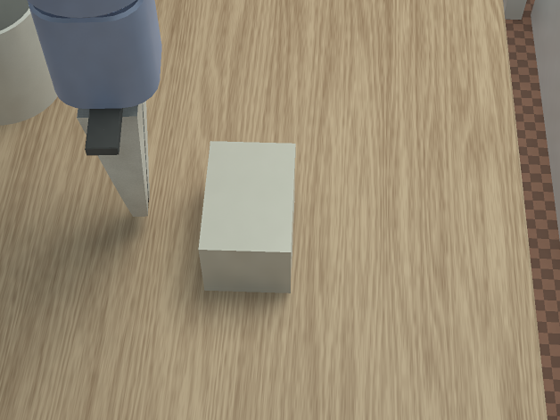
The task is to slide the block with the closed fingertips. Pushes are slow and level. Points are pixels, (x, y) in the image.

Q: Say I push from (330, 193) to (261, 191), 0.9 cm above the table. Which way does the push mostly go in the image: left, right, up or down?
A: left

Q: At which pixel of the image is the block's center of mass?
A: (250, 216)

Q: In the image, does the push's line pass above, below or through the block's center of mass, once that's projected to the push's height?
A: Above it

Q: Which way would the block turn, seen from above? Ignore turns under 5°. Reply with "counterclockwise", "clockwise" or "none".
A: counterclockwise
